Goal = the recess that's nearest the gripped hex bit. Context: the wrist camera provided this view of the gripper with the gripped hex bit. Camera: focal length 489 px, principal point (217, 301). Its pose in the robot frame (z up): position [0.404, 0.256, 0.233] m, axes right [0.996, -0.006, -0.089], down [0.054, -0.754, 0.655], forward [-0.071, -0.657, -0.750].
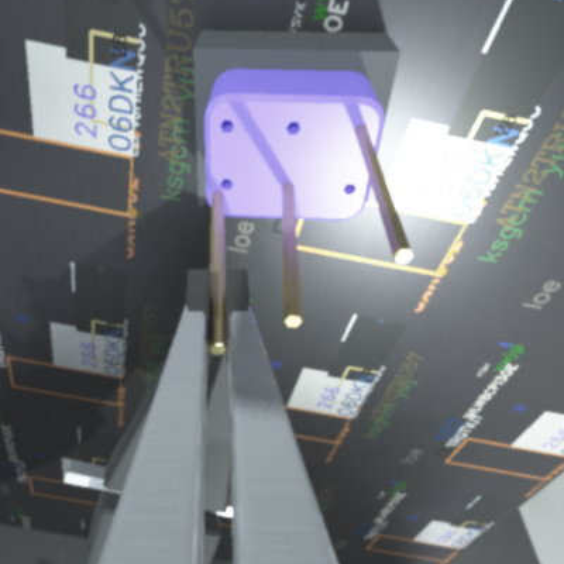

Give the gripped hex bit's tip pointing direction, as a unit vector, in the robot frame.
[-0.09, 0.04, -1.00]
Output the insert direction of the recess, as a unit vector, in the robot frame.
[0.00, 0.00, -1.00]
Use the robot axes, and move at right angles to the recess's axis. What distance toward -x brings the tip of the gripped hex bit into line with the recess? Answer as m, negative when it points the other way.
-0.004
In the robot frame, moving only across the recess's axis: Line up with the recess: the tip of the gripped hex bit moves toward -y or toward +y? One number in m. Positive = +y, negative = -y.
0.004
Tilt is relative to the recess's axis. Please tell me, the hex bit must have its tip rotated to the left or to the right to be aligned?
To the right.
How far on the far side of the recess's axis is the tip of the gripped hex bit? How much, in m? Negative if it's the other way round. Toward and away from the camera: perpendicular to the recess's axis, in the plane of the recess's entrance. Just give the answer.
0.004
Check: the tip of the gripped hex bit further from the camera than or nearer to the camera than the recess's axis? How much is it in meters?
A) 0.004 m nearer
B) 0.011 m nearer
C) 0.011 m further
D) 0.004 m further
D
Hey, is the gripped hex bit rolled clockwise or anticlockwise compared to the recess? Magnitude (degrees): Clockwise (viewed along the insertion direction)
Can't tell exactly from this view: somewhere between 23 degrees clockwise and 7 degrees anticlockwise. I'd look again from closer, or from another side.
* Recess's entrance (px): (226, 184)
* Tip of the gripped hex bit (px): (217, 193)
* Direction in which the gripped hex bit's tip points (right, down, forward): [0.00, -0.68, 0.73]
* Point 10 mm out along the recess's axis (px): (224, 197)
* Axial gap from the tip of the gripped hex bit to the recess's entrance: 0.000 m
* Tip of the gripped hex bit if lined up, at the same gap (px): (226, 185)
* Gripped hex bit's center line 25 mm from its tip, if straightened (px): (211, 227)
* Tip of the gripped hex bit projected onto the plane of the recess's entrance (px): (217, 193)
